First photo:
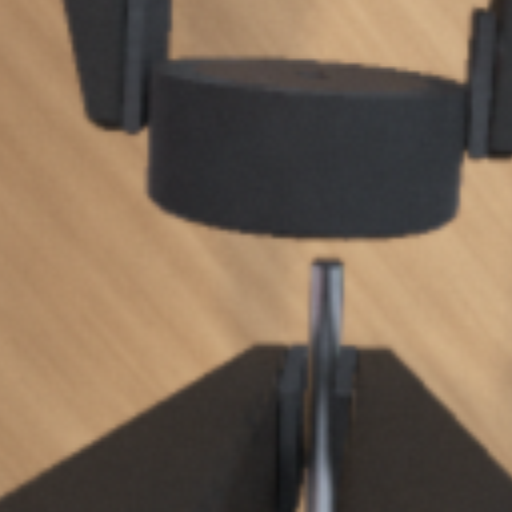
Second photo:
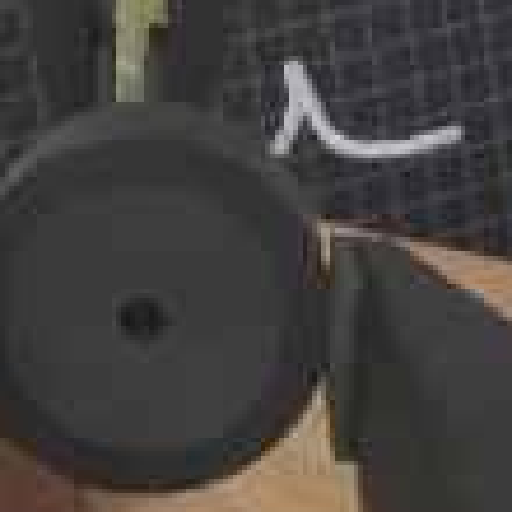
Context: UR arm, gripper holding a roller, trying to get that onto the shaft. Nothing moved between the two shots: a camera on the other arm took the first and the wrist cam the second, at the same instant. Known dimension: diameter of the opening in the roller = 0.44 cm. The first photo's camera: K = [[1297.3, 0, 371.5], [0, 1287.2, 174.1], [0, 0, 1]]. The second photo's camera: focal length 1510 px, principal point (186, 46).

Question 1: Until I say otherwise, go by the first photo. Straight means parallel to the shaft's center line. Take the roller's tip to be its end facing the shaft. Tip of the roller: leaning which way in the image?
Left
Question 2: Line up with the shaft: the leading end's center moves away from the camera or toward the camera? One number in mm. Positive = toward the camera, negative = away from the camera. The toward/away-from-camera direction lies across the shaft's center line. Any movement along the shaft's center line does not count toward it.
3.0
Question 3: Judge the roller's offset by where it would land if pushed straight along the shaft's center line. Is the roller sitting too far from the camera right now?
Yes
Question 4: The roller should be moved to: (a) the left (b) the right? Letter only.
b
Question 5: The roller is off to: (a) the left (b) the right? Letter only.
a
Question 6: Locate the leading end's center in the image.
(303, 205)
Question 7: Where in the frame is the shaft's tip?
(327, 257)
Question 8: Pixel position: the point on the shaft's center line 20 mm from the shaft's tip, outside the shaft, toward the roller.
(332, 85)
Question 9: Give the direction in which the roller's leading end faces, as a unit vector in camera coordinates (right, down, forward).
[-0.07, 0.98, 0.18]
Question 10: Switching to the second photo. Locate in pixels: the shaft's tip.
(123, 224)
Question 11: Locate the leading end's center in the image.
(151, 266)
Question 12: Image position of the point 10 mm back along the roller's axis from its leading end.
(145, 300)
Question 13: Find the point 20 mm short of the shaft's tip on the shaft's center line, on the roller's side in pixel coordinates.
(116, 292)
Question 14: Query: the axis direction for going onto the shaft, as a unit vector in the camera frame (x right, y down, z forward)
[-0.01, -0.21, 0.98]
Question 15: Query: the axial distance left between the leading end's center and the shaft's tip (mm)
5.6 mm
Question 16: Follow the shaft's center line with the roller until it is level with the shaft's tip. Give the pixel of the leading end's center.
(152, 249)
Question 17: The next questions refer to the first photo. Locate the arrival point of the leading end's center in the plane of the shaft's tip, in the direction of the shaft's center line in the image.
(301, 251)
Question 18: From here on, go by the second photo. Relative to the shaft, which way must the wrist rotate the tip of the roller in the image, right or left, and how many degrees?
Left, 2 degrees
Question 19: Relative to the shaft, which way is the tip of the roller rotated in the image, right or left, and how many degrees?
Right, 2 degrees
